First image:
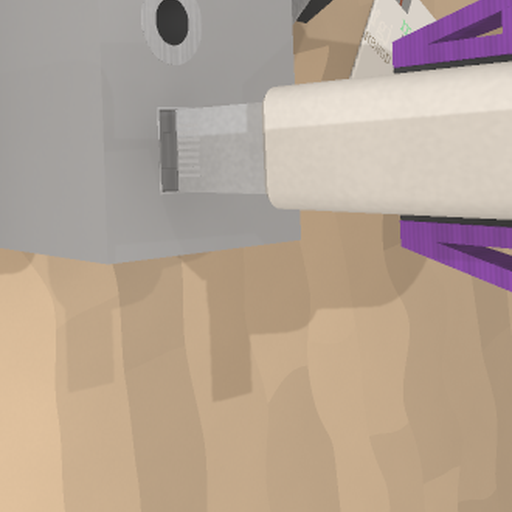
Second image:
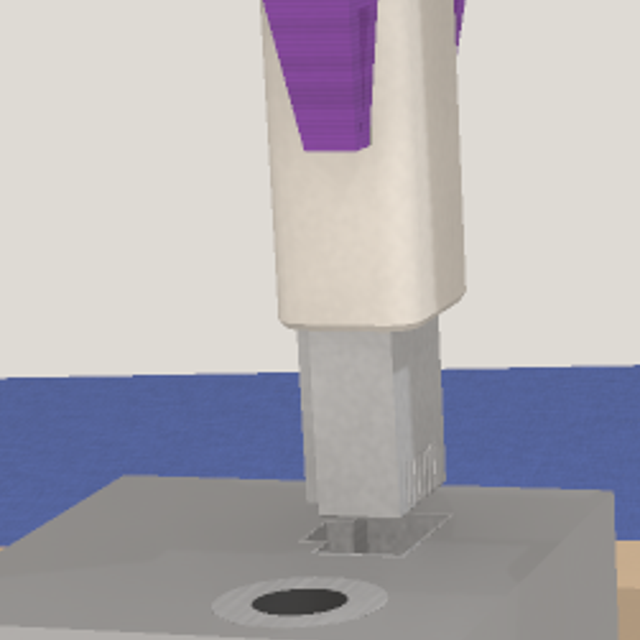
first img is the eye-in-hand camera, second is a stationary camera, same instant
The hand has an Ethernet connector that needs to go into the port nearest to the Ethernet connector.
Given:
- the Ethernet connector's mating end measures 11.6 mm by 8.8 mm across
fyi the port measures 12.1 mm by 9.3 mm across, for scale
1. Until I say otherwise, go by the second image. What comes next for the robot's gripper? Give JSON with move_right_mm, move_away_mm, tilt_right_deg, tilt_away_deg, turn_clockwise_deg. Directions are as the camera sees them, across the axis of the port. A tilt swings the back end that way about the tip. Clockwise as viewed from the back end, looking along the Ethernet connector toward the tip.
{"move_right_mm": -0.2, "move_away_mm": 0.0, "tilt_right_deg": 0, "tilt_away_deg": 0, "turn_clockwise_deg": 0}
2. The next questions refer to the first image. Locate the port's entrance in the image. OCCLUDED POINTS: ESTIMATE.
(177, 150)
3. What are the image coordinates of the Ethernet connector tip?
(191, 150)
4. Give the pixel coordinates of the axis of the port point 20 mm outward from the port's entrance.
(309, 146)
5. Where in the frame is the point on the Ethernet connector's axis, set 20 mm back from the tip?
(329, 146)
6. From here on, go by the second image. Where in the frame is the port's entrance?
(383, 533)
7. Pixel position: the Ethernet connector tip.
(383, 500)
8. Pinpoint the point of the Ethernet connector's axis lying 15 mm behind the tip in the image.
(374, 312)
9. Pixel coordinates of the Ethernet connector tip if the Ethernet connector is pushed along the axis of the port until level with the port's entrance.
(385, 533)
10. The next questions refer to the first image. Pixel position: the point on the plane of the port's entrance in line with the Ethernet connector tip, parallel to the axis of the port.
(176, 150)
